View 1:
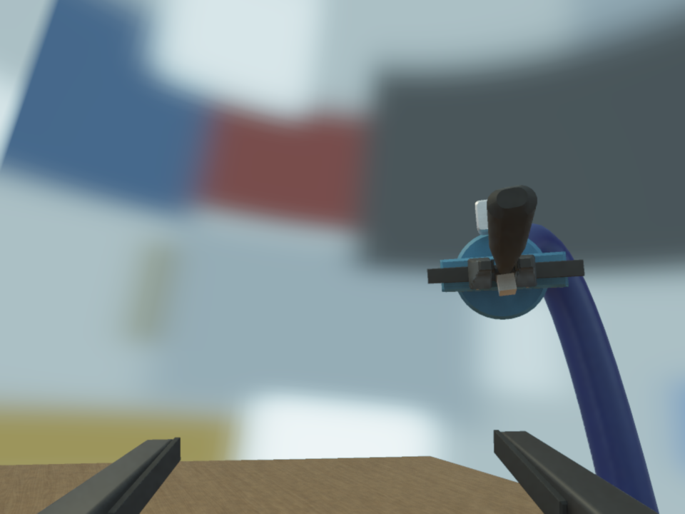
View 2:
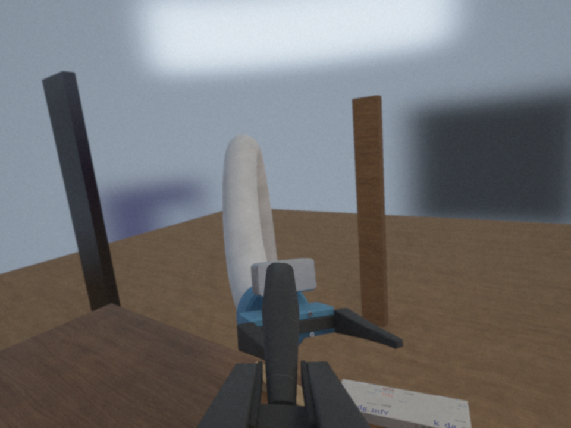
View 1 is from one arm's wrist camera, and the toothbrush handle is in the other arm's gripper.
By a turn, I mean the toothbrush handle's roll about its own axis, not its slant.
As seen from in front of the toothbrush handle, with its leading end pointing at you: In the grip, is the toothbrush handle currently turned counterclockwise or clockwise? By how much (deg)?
Counterclockwise, 5.0°
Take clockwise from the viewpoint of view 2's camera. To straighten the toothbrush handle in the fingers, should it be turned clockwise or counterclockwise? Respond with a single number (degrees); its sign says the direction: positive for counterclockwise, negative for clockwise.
5.0
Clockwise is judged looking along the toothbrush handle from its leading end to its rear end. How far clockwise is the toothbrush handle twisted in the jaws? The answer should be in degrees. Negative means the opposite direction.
-5.0
